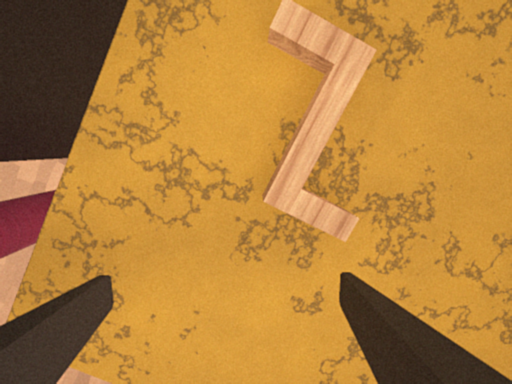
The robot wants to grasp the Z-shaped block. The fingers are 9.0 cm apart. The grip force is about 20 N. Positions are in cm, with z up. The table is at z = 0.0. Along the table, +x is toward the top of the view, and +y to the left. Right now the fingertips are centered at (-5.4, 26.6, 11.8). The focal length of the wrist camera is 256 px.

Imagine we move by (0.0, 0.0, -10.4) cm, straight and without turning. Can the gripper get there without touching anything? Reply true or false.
false

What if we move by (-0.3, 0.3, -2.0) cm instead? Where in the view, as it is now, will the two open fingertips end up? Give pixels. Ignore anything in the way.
(129, 272) and (318, 270)

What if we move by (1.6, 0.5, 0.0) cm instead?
(95, 251) and (329, 249)

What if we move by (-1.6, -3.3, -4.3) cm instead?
(213, 275) and (370, 273)

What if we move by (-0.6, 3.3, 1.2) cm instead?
(0, 324) and (257, 320)
